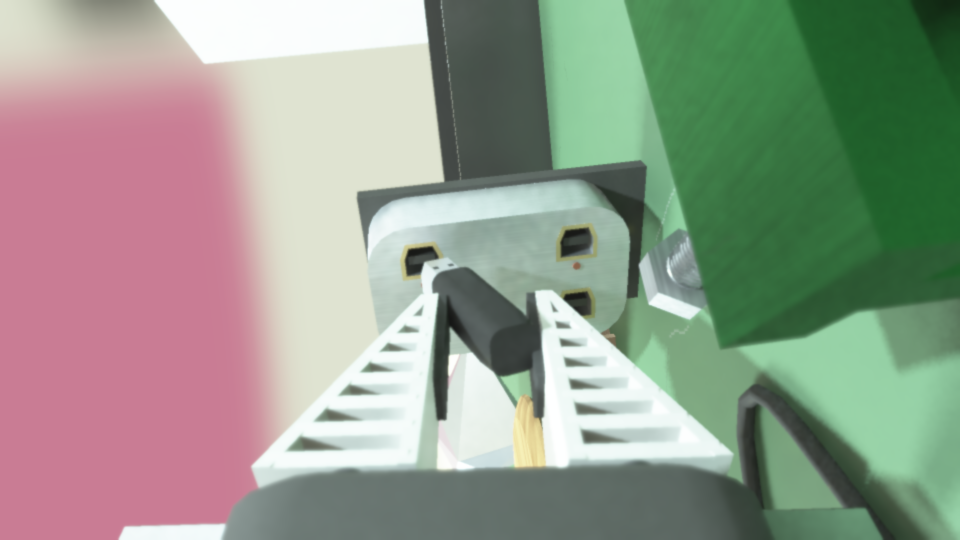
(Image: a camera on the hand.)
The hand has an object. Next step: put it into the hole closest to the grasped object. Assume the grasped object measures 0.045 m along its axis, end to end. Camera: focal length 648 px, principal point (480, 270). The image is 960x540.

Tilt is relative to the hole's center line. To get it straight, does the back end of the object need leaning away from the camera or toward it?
Away from the camera

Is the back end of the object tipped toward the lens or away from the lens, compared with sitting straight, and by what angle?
Toward the lens, 10.1°

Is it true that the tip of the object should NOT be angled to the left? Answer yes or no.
yes

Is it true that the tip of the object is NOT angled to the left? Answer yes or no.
no

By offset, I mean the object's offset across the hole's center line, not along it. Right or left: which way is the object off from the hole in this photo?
It's off to the right.

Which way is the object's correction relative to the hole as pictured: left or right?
Left

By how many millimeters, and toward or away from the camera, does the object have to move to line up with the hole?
0.8 mm toward the camera.
